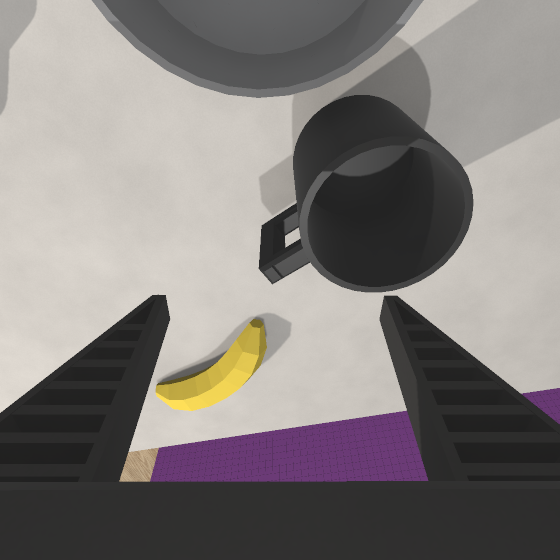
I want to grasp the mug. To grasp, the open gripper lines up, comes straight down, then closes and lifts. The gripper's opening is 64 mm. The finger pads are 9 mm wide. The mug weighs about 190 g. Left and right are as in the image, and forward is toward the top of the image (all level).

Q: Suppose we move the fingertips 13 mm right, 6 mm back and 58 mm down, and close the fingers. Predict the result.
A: The fingers miss it, and close on air.

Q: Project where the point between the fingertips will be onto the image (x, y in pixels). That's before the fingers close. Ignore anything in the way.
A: (307, 232)

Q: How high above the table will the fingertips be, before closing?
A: 88 mm

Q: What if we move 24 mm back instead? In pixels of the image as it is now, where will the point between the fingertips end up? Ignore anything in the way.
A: (276, 362)

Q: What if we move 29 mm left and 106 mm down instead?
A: (219, 178)

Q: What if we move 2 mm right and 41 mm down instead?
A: (279, 240)

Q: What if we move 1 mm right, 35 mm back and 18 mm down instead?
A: (277, 347)

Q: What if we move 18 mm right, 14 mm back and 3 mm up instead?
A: (333, 348)

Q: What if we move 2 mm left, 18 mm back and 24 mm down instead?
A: (271, 305)

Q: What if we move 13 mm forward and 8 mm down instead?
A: (274, 256)

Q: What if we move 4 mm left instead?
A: (263, 307)
